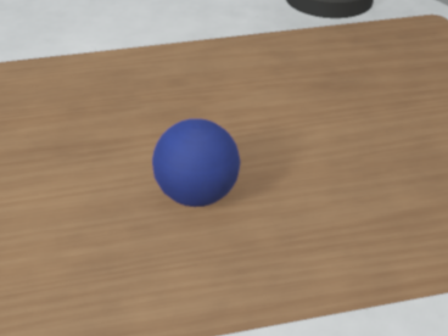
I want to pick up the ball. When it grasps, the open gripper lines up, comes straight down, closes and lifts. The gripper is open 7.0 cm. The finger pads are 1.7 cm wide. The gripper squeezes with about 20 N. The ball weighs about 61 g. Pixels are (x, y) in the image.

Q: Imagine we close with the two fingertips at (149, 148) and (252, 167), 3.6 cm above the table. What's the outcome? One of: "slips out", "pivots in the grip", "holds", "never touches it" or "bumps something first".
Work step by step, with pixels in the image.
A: Way in: clear.
The fingers overlap it by 2.2 cm from their tips.
Width at the pads: 5.5 cm
Once gripped, the pads press on it about 10° from head-on.
Weight: about 61 g
Center of mass: (196, 162), 0.3 cm horizontally from the middle of where it's gripped
The pads can hold that.
Answer: holds
